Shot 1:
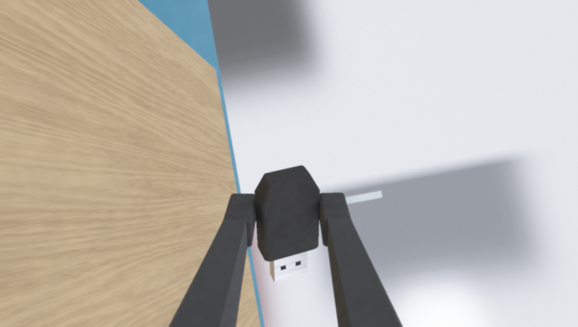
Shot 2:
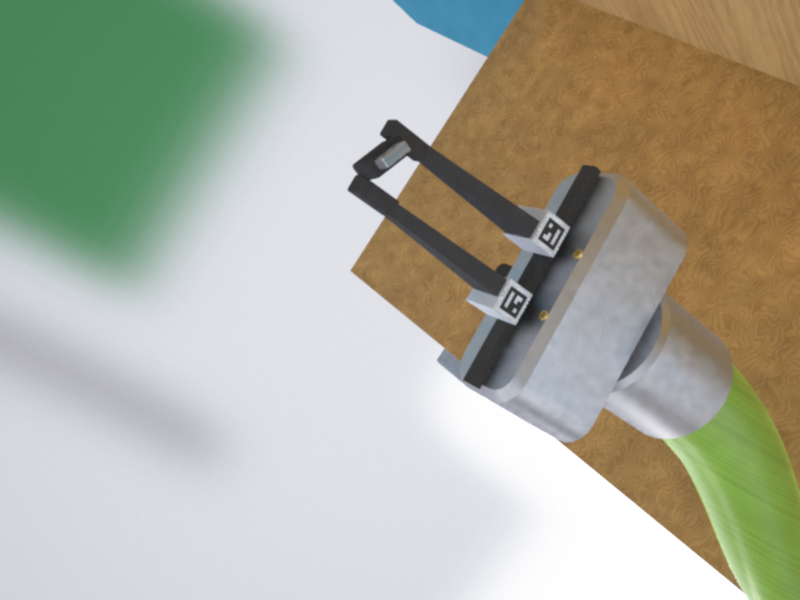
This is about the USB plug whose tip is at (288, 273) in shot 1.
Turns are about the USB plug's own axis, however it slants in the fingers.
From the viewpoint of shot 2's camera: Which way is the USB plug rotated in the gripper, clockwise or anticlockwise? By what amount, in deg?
Clockwise, 21.6 deg
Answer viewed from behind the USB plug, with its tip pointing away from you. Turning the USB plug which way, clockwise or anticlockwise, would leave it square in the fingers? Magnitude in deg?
Clockwise, 21.6 deg
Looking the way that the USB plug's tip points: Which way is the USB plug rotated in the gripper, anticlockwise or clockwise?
Anticlockwise
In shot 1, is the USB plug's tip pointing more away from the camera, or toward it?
Away
